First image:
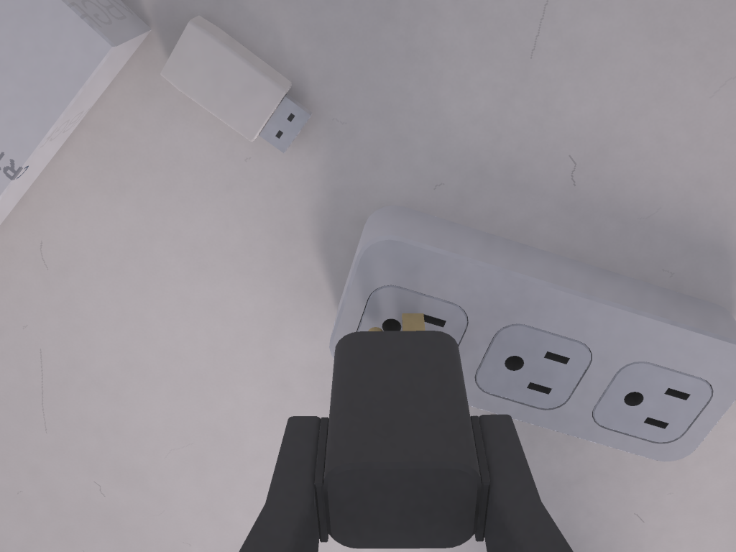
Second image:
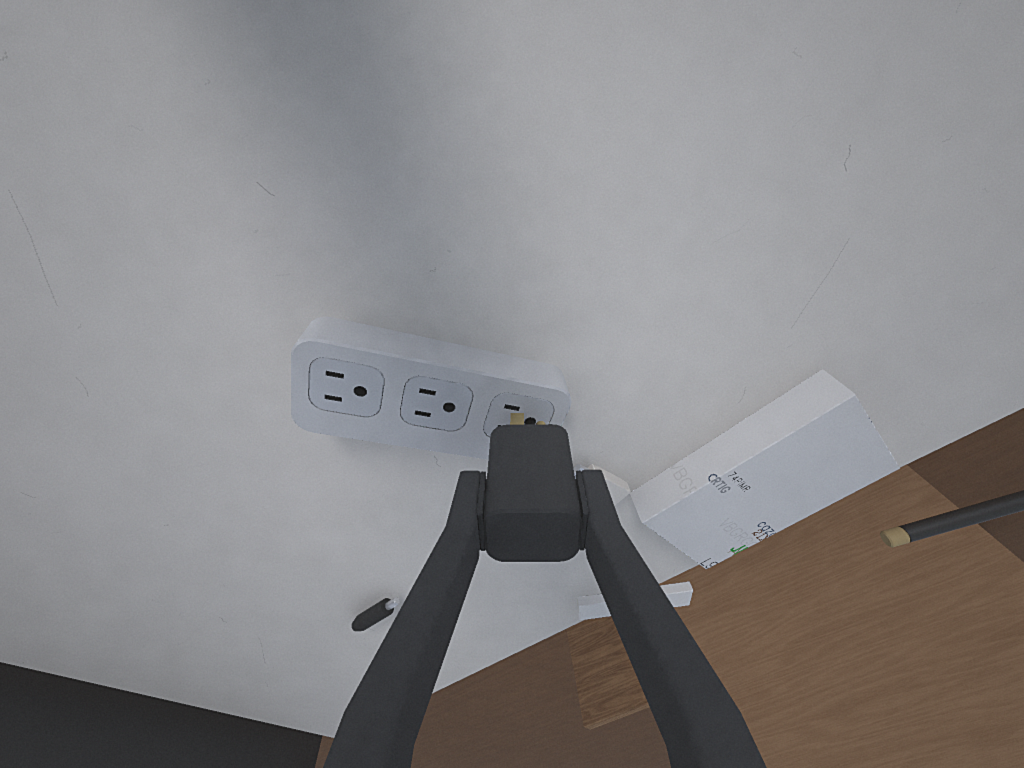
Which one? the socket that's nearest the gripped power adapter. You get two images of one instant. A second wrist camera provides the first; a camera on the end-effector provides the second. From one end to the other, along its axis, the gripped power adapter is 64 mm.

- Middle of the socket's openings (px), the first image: (410, 332)
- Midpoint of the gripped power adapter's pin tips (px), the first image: (395, 332)
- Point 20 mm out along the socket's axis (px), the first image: (407, 374)
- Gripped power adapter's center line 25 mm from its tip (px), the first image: (397, 389)
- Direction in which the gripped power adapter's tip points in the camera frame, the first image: [0.01, -0.54, 0.84]
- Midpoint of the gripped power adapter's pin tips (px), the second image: (528, 424)
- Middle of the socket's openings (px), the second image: (518, 419)
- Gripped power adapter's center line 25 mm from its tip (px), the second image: (529, 460)
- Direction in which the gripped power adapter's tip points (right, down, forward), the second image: [0.01, -0.54, 0.84]
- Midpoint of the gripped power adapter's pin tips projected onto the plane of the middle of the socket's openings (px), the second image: (527, 421)
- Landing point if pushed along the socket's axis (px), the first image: (395, 328)
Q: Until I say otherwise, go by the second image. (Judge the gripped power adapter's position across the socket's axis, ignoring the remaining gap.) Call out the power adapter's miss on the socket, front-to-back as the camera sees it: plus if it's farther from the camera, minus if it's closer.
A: +1.8 mm
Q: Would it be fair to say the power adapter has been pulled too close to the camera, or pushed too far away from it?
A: pushed
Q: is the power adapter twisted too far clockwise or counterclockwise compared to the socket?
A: counterclockwise
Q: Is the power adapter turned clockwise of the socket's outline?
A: No.
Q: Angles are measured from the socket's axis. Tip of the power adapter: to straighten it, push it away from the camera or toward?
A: Toward
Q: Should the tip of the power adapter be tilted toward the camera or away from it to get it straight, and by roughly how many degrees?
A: Toward the camera, 2.4°
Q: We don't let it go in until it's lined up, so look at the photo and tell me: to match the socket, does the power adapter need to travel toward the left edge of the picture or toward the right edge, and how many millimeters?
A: Toward the left edge, 4.2 mm
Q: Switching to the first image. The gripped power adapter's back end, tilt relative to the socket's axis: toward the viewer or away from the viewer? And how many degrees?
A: 1.5 deg away
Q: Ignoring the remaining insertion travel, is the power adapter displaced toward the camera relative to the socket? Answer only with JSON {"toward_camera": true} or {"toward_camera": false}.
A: {"toward_camera": true}
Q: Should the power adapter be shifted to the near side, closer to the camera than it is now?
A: No
